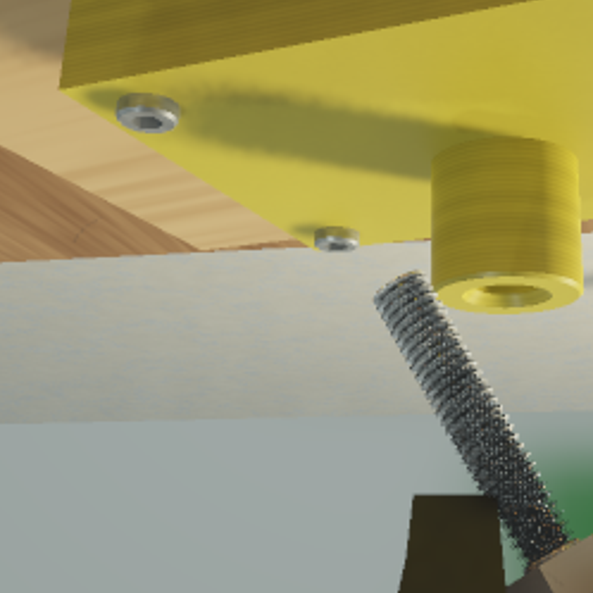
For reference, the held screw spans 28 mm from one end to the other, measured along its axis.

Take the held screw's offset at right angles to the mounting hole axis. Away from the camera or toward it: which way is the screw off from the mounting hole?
toward
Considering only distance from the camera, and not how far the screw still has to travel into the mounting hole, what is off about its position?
It is too close to the camera
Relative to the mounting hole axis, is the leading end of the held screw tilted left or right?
left
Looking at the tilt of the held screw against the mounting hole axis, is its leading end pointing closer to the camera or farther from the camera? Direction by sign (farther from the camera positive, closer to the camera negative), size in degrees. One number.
1
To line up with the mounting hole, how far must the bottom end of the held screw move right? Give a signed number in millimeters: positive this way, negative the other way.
9.6
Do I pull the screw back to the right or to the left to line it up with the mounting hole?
right
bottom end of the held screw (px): (397, 285)
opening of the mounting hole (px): (507, 296)
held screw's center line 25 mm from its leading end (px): (561, 573)
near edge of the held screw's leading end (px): (395, 277)
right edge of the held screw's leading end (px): (423, 271)
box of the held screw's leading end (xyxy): [371, 269, 423, 302]
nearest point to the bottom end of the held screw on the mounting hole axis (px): (508, 333)
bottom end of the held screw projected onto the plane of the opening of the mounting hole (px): (398, 244)
